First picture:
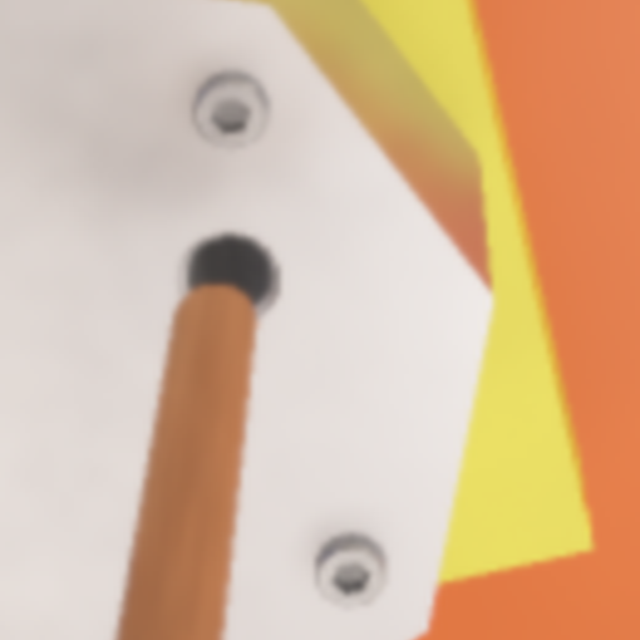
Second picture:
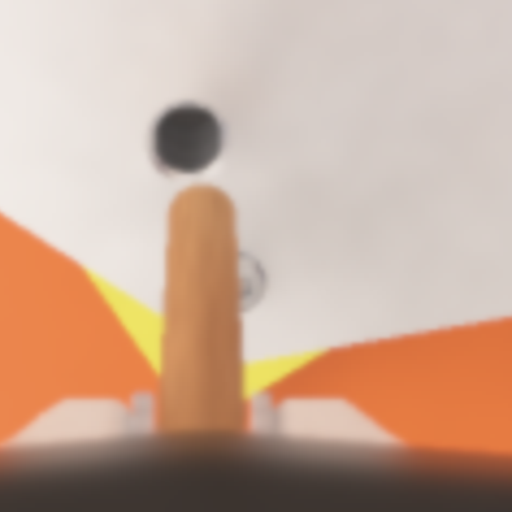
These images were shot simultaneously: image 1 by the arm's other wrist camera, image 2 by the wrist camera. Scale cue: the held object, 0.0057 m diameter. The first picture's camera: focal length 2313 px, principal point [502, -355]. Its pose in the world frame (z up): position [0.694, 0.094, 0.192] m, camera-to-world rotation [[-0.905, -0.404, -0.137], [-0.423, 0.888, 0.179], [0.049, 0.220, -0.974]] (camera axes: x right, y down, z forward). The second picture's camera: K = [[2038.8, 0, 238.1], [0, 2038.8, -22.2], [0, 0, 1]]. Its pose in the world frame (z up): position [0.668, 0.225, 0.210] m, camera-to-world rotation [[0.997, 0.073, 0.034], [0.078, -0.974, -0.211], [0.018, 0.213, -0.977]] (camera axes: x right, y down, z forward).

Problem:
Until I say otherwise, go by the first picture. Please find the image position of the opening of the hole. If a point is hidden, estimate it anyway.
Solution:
[228, 280]
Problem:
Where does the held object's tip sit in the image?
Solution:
[215, 320]
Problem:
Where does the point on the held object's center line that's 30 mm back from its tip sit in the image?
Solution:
[175, 597]
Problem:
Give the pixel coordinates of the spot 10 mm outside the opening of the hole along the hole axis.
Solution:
[219, 352]
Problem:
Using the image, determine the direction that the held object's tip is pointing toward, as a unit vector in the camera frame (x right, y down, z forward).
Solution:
[-0.05, -0.22, 0.97]
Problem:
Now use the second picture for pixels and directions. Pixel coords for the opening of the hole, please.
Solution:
[188, 141]
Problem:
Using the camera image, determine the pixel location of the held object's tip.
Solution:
[201, 215]
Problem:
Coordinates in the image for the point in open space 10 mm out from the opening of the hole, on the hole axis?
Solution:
[187, 176]
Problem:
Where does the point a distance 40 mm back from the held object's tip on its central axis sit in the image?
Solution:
[202, 420]
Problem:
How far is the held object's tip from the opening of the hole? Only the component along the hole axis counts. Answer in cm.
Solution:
1.13 cm
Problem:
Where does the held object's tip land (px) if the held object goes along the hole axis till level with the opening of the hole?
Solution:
[201, 173]
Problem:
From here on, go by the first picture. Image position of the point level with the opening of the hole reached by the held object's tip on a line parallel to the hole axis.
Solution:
[226, 240]
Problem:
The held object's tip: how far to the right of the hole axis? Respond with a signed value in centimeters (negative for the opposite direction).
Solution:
-0.06
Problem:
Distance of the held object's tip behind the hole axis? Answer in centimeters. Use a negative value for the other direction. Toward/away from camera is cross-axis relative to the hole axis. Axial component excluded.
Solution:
-0.31
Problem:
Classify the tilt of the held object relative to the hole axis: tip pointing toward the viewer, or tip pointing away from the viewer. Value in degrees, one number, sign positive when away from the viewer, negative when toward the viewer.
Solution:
0
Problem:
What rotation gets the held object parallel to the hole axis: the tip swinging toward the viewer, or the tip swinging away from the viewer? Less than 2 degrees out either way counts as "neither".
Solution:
neither
